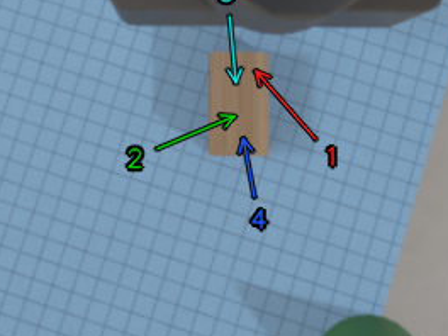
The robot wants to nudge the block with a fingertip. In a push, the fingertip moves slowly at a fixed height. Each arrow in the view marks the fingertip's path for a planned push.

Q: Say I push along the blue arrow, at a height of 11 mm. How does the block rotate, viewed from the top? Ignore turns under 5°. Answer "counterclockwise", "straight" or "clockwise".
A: straight
